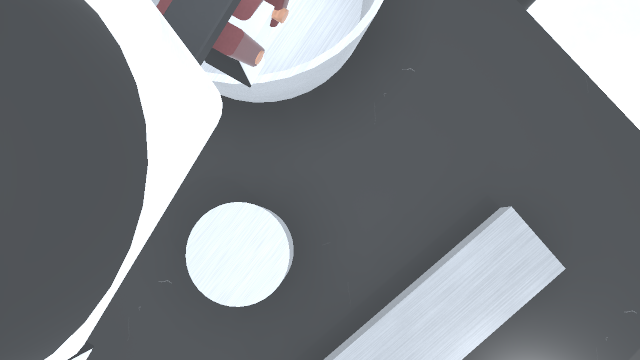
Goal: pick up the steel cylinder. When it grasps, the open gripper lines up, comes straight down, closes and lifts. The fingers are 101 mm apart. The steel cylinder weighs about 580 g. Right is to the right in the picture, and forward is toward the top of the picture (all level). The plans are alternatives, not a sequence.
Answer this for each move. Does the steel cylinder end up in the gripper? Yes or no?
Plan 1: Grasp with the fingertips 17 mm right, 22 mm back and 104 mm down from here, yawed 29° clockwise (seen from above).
Yes
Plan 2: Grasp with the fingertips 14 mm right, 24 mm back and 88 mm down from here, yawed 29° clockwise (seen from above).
Yes
